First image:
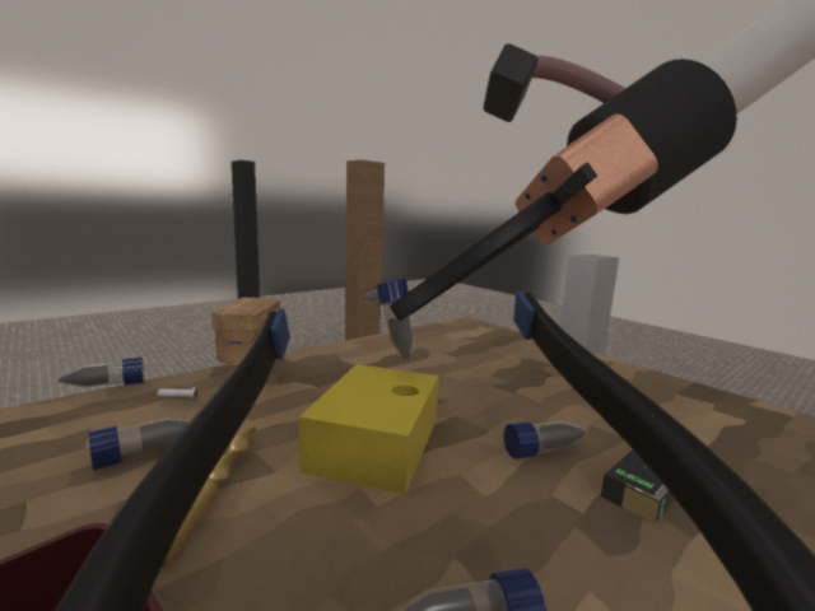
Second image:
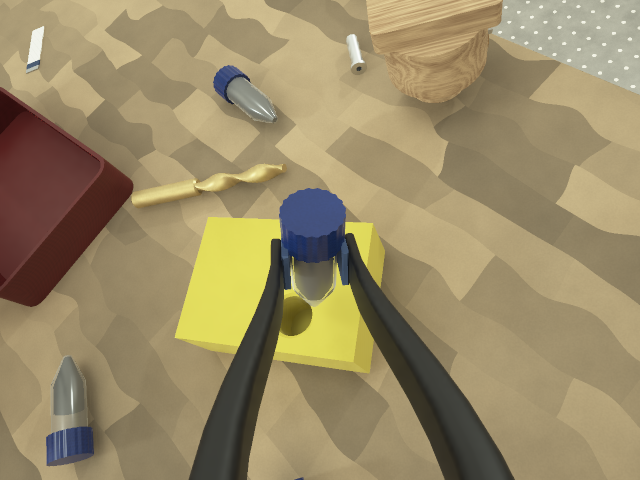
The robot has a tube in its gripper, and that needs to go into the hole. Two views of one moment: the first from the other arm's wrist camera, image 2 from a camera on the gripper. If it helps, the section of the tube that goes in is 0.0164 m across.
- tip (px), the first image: [407, 361]
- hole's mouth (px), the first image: [405, 389]
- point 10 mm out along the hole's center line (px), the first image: [406, 374]
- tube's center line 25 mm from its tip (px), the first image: [399, 323]
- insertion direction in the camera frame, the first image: [-0.04, 0.97, 0.23]
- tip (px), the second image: [314, 302]
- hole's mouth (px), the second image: [292, 315]
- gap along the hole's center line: 13.4 mm
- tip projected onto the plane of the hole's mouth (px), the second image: [323, 311]
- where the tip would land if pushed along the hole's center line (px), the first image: [406, 380]

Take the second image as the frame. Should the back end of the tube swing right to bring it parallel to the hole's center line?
no

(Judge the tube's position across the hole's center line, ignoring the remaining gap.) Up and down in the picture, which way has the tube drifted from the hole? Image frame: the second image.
Up

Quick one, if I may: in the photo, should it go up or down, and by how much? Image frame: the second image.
Down, 0.7 mm

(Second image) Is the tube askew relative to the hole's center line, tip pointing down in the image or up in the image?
down

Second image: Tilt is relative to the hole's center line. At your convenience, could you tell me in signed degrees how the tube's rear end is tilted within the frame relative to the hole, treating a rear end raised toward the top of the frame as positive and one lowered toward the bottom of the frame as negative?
+15°

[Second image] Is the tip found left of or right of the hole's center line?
right

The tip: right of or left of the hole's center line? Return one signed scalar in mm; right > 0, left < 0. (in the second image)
14.1
